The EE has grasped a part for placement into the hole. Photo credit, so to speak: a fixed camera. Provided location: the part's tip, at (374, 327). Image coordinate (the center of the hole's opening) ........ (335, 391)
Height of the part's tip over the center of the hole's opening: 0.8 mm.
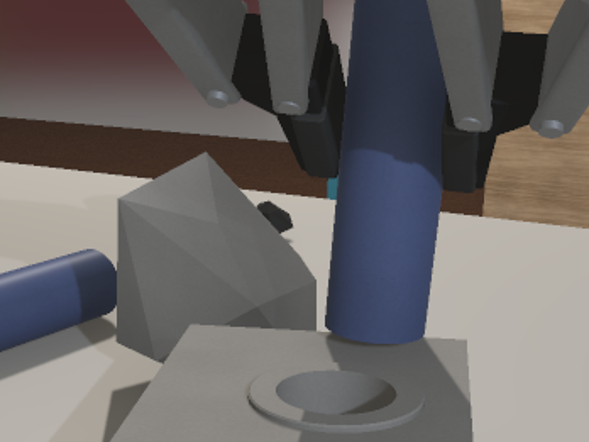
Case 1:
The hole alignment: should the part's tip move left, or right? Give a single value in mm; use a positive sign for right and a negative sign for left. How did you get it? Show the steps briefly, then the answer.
Lower end at (374, 327), hole at (335, 391)
Gap along the axis ≈ 0.8 mm
Pushed straight in, it lands at (374, 331)
Its miss has a component of 35.6 px right
Scale that way ≈ 4.54 px/mm
Offset = 35.6 / 4.54 = 7.8 mm
Answer: -7.8
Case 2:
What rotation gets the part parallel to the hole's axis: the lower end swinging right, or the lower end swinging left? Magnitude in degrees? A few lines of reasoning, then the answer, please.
Lower end at (374, 327)
50 mm back along its center line: (397, 115)
If it were straight, that would be at (384, 114)
The difference has a component of 13.0 px right
At about 4.53 px/mm, that's 13.0 / 4.53 = 2.9 mm
Its top leans asin(2.9 / 50) = 3° that way, so its lower end points left
Answer: 3° right
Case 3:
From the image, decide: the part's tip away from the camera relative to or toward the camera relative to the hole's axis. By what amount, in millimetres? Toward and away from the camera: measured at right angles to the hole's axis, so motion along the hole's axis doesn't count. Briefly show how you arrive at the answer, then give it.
Lower end at (374, 327), hole at (335, 391)
Gap along the axis ≈ 0.8 mm
Pushed straight in, it lands at (374, 331)
Its miss has a component of 61.3 px away from the camera
Scale that way ≈ 1.52 px/mm
Offset = 61.3 / 1.52 = 40.3 mm
Answer: 40.3 mm away
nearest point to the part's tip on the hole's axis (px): (335, 387)
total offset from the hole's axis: 41.2 mm
